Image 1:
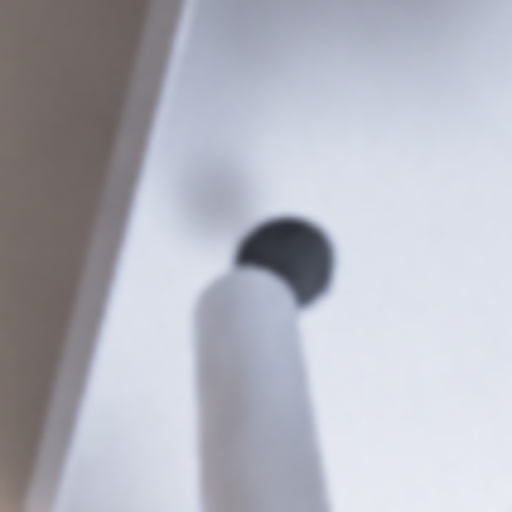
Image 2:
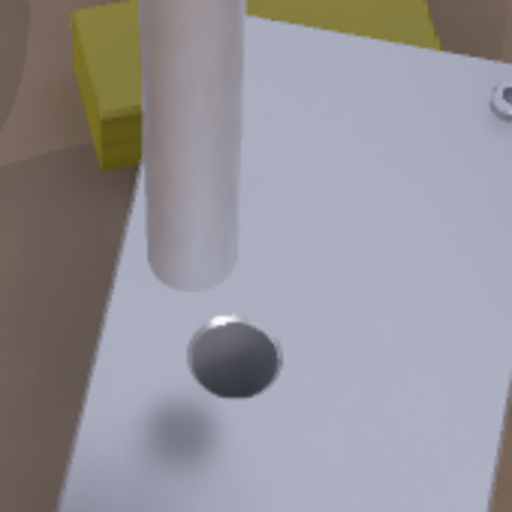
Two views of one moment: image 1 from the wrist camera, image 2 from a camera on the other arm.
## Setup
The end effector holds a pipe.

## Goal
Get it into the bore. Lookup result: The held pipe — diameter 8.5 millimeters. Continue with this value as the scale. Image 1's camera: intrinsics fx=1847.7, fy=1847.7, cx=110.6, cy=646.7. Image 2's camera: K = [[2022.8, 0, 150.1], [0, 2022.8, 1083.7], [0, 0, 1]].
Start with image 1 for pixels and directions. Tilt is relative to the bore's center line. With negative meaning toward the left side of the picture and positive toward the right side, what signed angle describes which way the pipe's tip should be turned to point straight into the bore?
-2°
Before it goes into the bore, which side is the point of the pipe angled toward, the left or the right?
It's angled toward the right.
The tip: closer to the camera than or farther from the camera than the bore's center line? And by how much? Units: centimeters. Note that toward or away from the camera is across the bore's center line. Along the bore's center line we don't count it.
Closer, 0.24 cm
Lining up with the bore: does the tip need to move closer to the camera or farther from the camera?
Farther
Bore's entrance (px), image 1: (285, 267)
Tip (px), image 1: (244, 319)
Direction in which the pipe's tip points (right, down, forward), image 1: [0.02, -0.52, 0.85]
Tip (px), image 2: (192, 253)
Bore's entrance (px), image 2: (234, 357)
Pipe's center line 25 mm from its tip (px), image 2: (192, 52)
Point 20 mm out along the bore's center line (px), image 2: (248, 223)
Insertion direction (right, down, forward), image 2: [-0.02, 0.26, 0.97]
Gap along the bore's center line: 1.47 cm
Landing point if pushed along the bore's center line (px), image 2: (186, 349)
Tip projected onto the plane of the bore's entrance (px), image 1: (230, 256)
